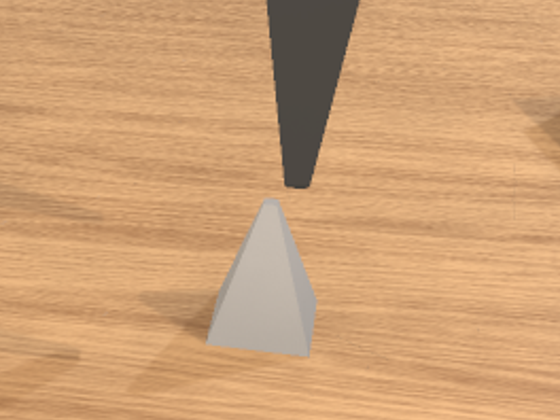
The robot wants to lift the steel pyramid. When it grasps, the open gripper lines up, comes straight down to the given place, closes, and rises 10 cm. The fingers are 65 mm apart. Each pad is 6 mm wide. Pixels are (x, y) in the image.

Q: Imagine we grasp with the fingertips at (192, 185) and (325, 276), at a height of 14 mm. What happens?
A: A finger catches its edge, and pushes it aside.
